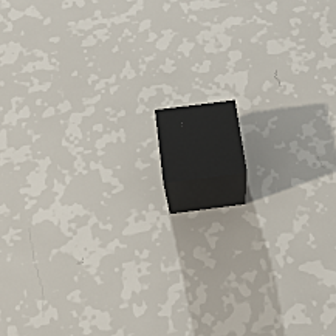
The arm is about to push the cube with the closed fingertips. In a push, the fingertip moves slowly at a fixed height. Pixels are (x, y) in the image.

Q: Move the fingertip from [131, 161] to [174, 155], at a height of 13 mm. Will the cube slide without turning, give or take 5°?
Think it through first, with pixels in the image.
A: In the image, it goes mostly right.
The center of mass is at [201, 158]. Projected to the push's height, it's at [201, 164].
The push's line passes above the center of mass.
Pushing right, above the center of mass, turns it clockwise.
Answer: No
